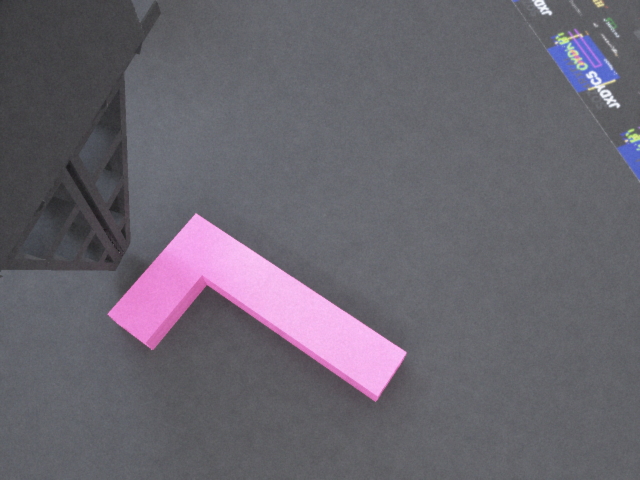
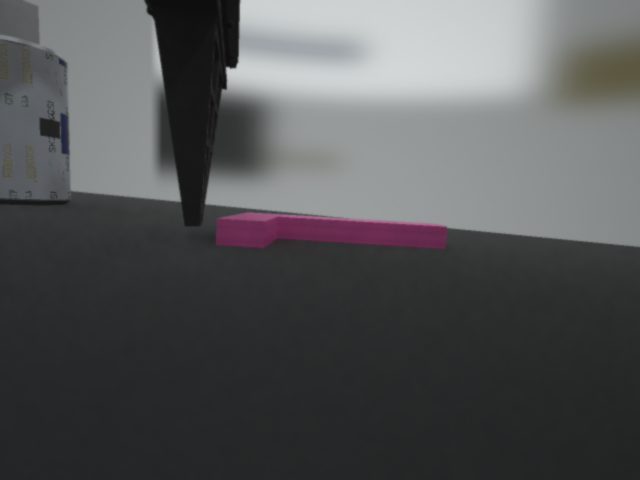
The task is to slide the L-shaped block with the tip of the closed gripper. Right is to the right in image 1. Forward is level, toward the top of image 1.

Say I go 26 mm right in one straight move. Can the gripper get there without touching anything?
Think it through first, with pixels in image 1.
Path of the gripper's tip: (116, 254) to (184, 253)
Height above the table: 5 mm to 5 mm
After 15 mm, a finger hits the L-shaped block at (148, 269).
Answer: No
